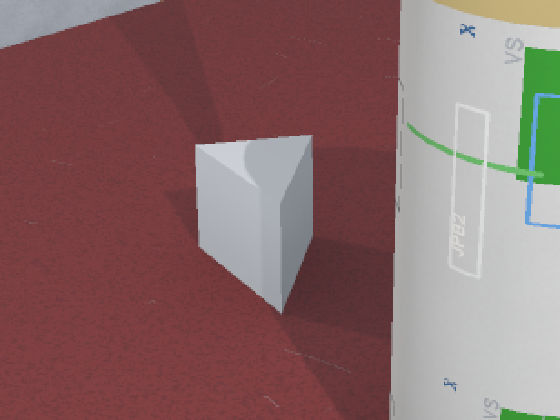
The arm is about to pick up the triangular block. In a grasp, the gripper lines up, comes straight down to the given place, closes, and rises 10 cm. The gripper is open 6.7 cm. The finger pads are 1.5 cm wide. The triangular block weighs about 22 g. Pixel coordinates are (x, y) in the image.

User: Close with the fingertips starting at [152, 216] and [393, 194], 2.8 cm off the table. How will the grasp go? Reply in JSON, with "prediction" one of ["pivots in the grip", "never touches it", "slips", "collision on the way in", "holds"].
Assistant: {"prediction": "holds"}
